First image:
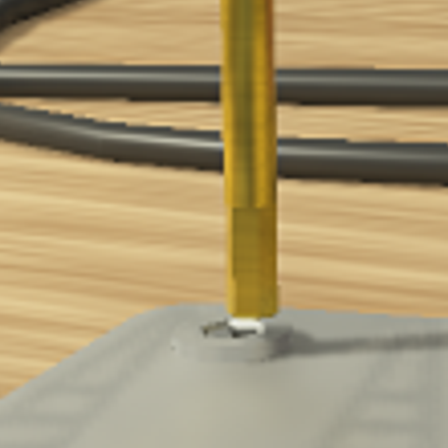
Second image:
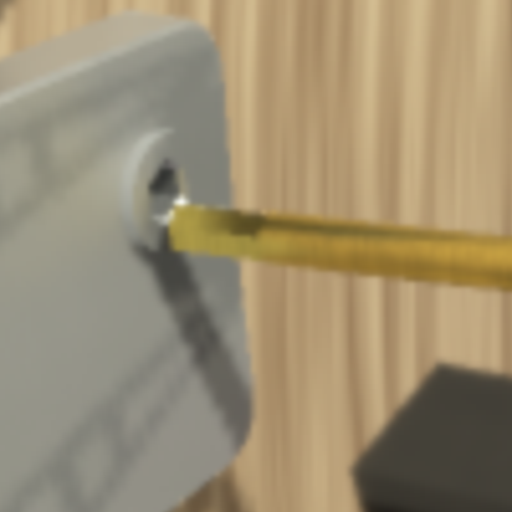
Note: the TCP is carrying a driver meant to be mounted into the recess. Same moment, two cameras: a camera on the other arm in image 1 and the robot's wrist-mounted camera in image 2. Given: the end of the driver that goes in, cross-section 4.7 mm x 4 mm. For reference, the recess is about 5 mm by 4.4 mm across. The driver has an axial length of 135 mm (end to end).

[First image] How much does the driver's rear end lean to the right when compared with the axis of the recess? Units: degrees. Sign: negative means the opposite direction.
3
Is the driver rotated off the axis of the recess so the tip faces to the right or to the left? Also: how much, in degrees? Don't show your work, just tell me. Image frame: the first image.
Left, 3 degrees
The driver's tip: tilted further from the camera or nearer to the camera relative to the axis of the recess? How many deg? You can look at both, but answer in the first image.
Nearer, 7 degrees
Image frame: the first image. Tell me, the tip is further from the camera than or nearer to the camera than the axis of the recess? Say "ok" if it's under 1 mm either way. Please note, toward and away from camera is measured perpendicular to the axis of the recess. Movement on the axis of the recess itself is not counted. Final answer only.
Nearer
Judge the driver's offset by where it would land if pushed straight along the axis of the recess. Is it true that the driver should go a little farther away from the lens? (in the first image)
Yes
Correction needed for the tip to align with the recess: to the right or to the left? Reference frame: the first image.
Left
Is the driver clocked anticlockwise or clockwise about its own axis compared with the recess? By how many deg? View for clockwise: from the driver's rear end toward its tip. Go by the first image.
Anticlockwise, 10 degrees
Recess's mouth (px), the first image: (232, 328)
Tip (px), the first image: (252, 315)
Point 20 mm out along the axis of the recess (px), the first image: (217, 111)
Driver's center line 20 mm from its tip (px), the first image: (248, 90)
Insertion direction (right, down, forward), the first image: [0.11, 0.96, 0.27]
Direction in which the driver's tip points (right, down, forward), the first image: [0.04, 0.99, 0.16]
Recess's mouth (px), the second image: (168, 192)
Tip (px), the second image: (178, 226)
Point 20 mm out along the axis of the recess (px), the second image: (342, 227)
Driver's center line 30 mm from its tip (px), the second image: (471, 259)
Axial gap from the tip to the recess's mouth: 1.7 mm
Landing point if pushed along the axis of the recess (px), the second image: (164, 223)
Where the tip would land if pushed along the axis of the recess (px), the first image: (253, 333)
